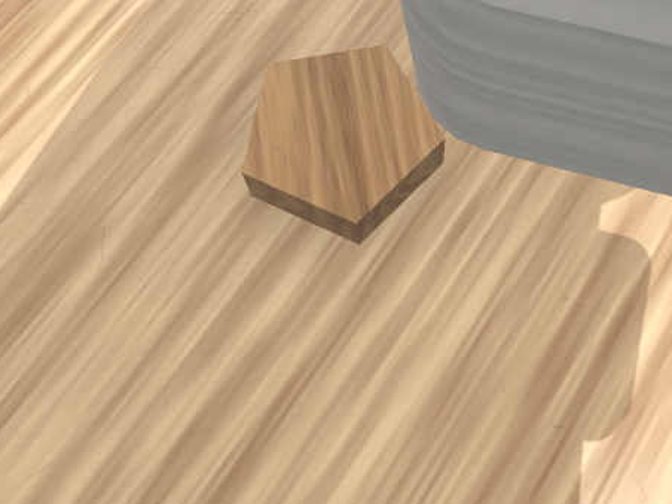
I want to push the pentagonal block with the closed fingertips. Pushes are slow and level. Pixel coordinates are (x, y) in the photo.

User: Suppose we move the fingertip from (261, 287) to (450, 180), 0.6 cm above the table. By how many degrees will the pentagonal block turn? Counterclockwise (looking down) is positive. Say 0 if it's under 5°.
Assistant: 46
